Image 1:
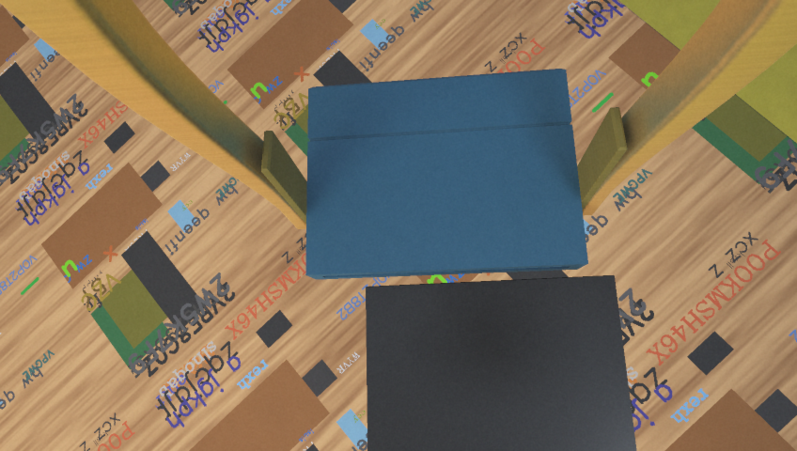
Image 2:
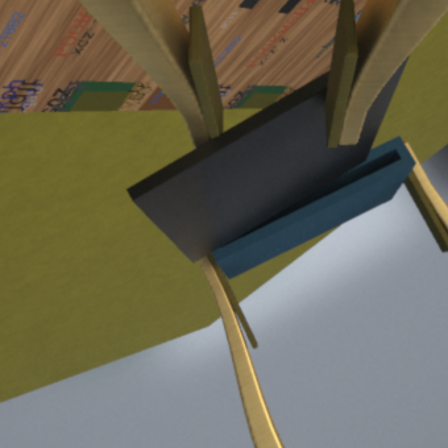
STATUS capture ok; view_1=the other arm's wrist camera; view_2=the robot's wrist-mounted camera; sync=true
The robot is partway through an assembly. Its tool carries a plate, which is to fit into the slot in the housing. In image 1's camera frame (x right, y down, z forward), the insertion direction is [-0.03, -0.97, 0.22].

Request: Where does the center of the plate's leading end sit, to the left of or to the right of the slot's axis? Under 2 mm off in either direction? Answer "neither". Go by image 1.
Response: Right

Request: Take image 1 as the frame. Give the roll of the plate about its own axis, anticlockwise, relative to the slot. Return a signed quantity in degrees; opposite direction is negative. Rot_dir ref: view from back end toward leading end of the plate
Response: 5

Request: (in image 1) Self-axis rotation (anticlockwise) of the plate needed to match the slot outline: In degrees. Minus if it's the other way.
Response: -5

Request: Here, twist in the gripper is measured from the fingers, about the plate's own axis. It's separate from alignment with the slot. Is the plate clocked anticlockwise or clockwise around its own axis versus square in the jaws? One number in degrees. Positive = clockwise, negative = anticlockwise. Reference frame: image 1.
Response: -30

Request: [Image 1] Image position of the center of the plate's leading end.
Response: (484, 281)

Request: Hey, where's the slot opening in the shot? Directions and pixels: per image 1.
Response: (443, 272)

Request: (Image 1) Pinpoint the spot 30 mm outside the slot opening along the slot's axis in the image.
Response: (449, 394)

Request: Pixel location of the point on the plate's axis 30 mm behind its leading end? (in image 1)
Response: (493, 405)

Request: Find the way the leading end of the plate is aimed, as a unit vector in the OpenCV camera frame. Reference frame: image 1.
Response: [-0.03, -0.97, 0.22]

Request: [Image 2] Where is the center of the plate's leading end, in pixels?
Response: (277, 208)

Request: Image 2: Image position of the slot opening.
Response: (308, 198)

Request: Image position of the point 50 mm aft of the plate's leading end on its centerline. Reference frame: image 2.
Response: (275, 165)

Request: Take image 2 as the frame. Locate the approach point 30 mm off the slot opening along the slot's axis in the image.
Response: (312, 173)

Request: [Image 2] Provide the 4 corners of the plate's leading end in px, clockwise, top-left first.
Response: (188, 255), (360, 153), (365, 161), (193, 263)

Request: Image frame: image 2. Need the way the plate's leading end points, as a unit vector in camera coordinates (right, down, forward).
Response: [0.11, 0.28, 0.95]

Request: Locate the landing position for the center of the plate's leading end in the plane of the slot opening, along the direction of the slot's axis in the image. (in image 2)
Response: (277, 210)

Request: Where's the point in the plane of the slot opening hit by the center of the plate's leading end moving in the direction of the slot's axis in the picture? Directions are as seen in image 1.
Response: (484, 271)

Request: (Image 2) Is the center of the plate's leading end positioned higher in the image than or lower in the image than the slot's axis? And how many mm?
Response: Lower, 3.6 mm

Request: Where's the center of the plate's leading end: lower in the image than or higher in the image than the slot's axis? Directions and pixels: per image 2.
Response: Lower
